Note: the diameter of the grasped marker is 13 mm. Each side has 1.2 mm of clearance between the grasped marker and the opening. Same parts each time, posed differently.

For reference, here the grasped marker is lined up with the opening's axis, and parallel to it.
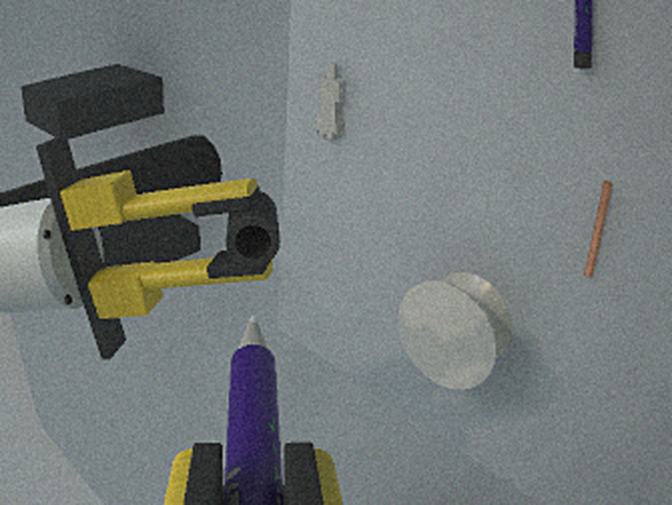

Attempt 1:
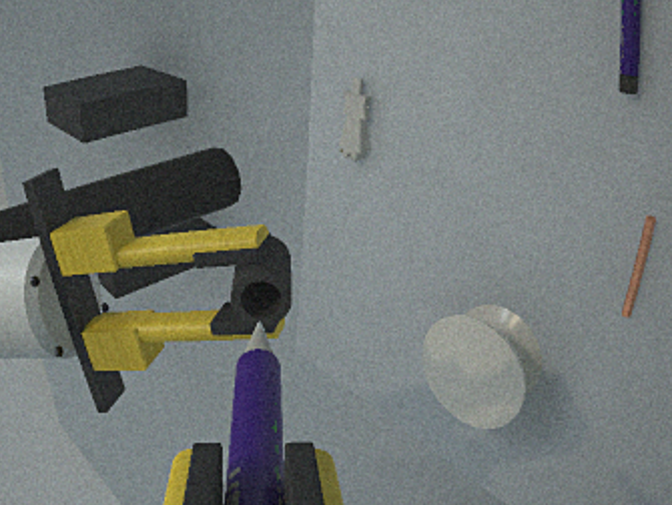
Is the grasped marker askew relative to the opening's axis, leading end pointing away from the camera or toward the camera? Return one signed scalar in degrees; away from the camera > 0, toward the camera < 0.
2
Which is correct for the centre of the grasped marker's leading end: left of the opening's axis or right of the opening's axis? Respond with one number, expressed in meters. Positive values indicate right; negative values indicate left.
0.000
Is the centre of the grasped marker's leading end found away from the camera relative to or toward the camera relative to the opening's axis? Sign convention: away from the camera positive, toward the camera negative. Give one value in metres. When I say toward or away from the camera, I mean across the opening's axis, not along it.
-0.006
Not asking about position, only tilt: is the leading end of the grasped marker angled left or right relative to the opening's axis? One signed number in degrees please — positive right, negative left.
-1
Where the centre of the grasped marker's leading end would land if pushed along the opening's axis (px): (262, 286)
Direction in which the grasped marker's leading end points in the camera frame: [0.02, -0.44, 0.90]

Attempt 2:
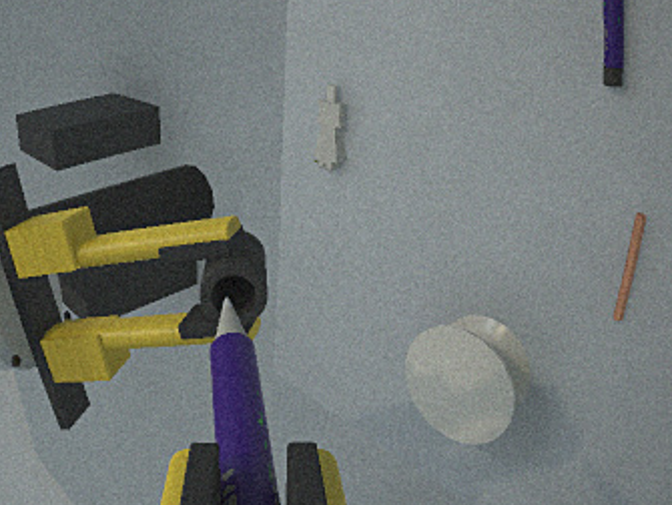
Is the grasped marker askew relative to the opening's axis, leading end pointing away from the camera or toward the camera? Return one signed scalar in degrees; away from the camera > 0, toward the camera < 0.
-7
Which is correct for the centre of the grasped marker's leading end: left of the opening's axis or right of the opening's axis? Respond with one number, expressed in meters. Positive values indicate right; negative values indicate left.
-0.002
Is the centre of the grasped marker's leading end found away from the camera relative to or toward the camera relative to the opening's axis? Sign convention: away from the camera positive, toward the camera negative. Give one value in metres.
-0.003
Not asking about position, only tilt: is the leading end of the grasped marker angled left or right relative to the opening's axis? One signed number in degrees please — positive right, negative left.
-6
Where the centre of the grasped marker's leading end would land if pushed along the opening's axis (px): (227, 286)
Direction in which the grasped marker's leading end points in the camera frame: [-0.09, -0.53, 0.84]

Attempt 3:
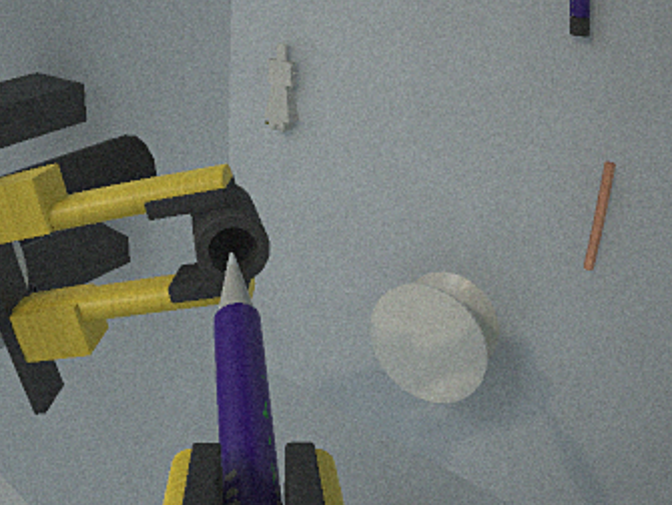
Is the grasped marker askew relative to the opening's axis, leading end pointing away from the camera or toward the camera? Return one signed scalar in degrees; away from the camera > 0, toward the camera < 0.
-16
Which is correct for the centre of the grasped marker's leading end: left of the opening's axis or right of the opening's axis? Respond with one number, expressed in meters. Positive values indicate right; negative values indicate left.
-0.001
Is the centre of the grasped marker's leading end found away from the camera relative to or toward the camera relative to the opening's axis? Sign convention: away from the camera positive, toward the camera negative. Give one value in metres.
0.001
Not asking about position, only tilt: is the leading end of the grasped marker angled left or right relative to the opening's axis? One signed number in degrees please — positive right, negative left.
6
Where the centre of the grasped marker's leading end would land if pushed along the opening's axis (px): (231, 253)
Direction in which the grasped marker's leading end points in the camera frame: [-0.07, -0.70, 0.71]

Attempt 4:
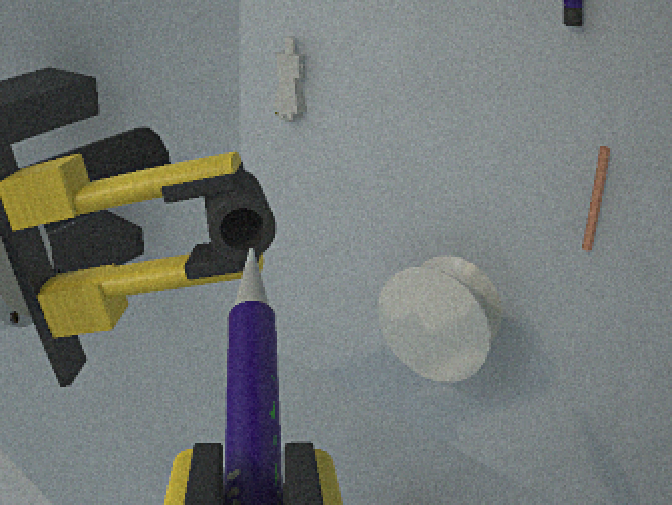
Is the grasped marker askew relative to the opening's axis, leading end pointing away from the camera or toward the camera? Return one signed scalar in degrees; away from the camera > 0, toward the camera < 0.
-16
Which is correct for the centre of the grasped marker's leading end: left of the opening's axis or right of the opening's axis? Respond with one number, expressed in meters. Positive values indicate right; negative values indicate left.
0.001
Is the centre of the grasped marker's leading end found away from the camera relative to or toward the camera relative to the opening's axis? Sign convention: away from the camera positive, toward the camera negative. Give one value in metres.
-0.001
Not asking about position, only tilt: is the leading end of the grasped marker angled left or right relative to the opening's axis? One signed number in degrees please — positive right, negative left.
10
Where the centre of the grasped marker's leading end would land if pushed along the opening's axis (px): (244, 225)
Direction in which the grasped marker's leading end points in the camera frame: [-0.01, -0.71, 0.70]
